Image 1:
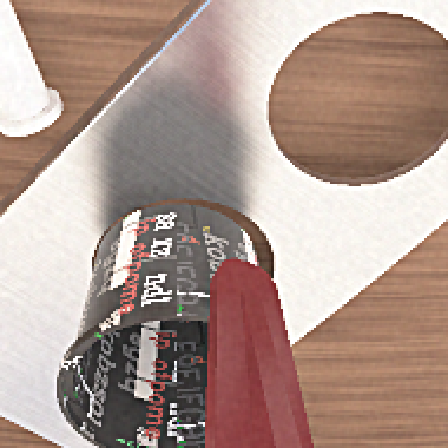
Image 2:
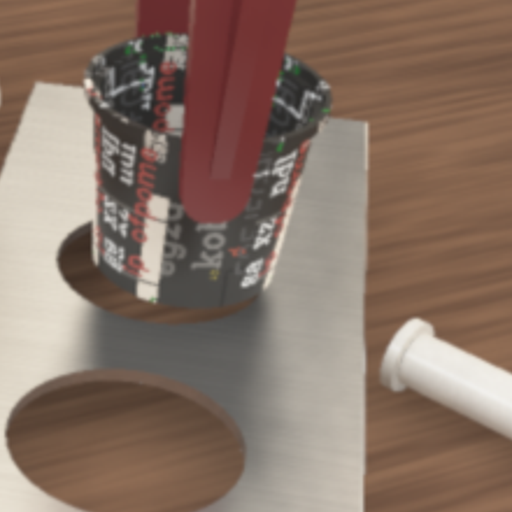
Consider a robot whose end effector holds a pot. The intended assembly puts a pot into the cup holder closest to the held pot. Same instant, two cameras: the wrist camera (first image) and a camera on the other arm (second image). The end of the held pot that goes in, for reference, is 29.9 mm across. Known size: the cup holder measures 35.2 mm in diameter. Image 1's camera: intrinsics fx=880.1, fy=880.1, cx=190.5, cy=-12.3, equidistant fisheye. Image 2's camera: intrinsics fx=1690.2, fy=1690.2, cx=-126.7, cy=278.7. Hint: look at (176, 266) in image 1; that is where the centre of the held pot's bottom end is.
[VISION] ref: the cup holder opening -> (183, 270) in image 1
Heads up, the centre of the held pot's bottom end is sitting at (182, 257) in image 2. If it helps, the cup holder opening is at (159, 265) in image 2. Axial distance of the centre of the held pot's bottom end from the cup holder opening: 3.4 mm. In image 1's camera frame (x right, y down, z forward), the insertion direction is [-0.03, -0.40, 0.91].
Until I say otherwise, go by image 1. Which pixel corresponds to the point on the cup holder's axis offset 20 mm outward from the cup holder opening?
(185, 345)
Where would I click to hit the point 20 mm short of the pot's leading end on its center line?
(177, 343)
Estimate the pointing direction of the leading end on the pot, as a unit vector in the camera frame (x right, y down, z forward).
[-0.02, -0.40, 0.92]
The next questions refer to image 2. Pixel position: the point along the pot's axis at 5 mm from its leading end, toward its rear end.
(186, 232)
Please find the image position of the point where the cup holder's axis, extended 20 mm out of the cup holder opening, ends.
(172, 162)
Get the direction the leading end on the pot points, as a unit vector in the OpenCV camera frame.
[-0.02, 0.84, 0.55]
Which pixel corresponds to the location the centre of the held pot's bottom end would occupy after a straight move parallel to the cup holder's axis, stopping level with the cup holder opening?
(180, 274)
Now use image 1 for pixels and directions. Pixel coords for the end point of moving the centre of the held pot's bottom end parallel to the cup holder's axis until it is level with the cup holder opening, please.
(176, 254)
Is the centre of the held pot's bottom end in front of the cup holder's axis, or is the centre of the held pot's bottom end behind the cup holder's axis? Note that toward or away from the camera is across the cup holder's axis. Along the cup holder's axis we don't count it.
in front
